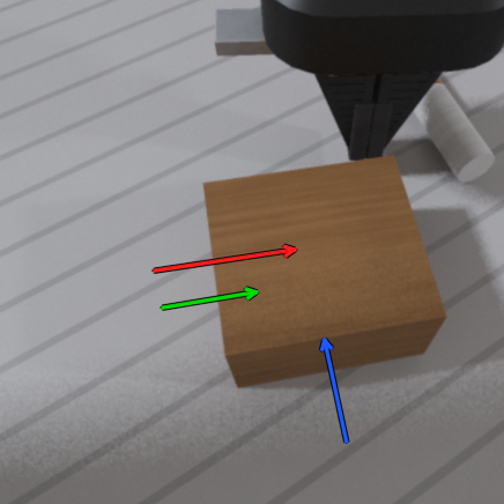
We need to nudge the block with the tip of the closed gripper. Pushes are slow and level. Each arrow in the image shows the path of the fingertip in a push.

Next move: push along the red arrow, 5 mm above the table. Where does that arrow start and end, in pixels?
From (154, 270) to (294, 249)

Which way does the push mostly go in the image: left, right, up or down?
right

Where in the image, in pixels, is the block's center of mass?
(316, 270)

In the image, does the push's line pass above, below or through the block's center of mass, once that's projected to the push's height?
Above it

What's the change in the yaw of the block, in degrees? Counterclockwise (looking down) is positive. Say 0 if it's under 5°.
-27
